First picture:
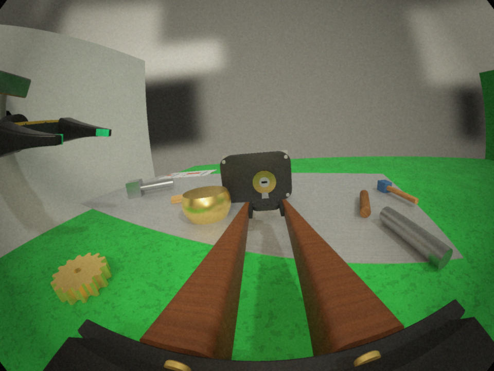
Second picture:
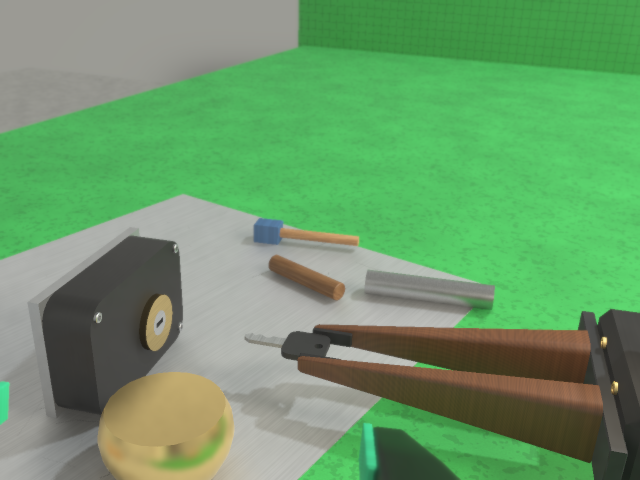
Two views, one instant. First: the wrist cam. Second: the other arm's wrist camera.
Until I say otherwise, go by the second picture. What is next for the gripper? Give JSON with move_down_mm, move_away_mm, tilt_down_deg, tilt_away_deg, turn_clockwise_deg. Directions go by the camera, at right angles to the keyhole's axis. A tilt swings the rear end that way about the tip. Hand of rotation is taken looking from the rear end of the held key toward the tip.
{"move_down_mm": 0.0, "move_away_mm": 0.1, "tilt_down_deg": 0, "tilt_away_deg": 0, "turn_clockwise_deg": 0}
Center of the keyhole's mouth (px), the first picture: (264, 182)
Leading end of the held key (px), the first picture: (265, 193)
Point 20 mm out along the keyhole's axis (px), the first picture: (264, 186)
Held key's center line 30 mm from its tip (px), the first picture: (265, 204)
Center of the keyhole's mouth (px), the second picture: (159, 322)
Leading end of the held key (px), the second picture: (244, 336)
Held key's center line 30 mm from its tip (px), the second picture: (307, 347)
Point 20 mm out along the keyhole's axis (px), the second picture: (198, 329)
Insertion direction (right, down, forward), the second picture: [-0.97, -0.13, 0.21]
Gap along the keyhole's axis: 43.2 mm
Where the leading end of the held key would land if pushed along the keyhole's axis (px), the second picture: (159, 322)
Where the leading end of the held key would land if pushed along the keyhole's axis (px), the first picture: (264, 182)
